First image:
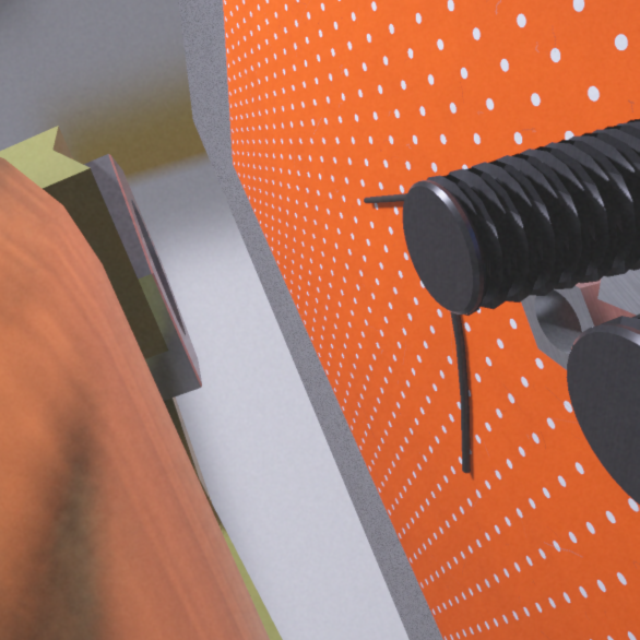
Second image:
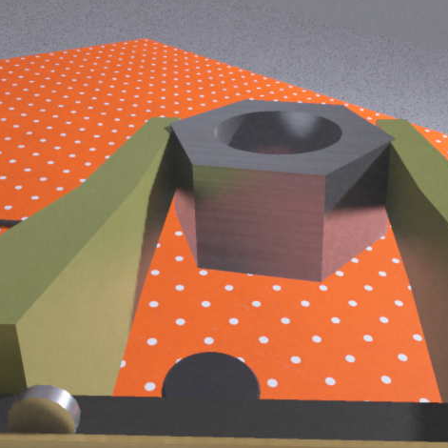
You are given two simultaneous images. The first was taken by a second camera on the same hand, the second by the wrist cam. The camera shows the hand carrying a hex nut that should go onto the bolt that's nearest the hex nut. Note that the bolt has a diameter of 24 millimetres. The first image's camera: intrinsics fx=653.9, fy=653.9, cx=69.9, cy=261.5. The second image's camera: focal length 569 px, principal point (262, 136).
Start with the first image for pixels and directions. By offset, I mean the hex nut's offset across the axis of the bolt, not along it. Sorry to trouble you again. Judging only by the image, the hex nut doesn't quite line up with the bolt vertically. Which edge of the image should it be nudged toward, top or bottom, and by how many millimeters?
Bottom, 9.5 mm

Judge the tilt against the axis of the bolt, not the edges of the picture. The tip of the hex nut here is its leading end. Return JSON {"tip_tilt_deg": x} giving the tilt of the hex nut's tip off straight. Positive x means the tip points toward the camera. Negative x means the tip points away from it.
{"tip_tilt_deg": 4}

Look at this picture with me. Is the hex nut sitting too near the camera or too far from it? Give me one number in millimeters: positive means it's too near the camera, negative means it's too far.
+3.0 mm

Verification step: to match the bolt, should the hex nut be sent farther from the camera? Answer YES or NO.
YES

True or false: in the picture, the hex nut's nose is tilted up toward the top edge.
True
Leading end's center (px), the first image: (158, 266)
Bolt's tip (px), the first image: (434, 248)
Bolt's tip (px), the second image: (212, 385)
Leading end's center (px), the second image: (277, 223)
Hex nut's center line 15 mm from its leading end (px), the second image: (278, 156)
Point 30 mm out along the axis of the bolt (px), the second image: (223, 279)
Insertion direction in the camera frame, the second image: [-0.11, 0.92, 0.38]
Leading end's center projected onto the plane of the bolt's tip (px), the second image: (254, 386)
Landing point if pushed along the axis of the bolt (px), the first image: (424, 191)

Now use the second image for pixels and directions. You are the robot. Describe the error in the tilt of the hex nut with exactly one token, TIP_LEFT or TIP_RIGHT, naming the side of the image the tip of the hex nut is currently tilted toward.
TIP_RIGHT

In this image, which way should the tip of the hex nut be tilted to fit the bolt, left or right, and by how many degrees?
Left, 7 degrees

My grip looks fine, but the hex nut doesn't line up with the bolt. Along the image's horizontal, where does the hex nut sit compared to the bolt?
To the right of it.
